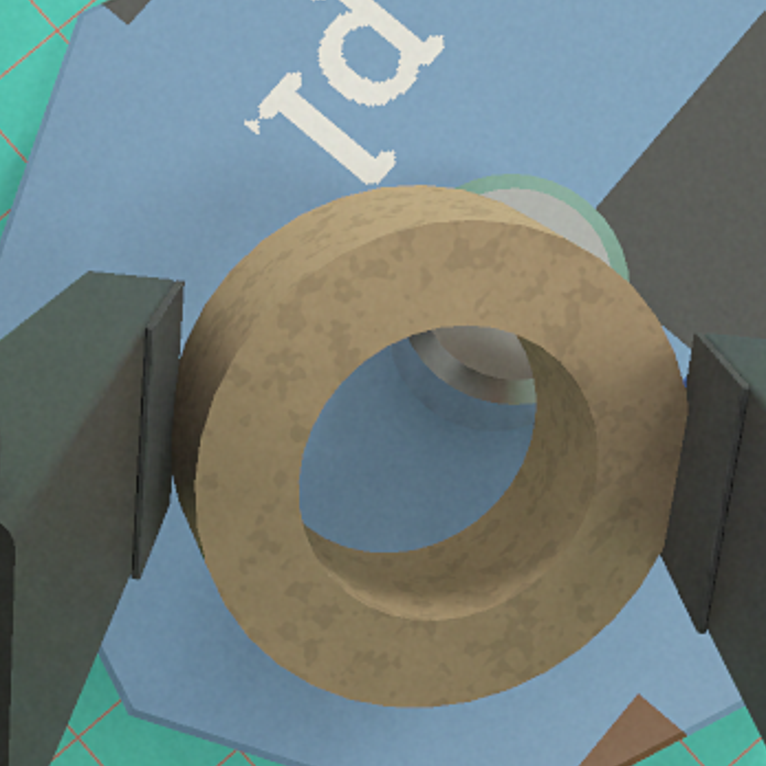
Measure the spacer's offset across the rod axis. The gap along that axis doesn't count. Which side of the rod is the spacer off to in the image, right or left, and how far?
Left, 10.7 mm
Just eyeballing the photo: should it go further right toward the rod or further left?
It should go further right.
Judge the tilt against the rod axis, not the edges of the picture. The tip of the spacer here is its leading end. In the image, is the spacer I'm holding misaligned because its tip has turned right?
No
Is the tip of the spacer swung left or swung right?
It's swung left.
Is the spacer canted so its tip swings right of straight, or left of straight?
Left
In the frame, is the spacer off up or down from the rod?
down
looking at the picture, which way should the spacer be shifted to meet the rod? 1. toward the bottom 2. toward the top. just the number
2
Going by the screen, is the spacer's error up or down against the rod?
The error is down on the screen.
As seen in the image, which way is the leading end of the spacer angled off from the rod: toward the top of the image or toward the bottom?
top
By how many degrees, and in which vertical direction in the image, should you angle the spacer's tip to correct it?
26° down
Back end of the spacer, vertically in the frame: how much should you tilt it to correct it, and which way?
26°, up
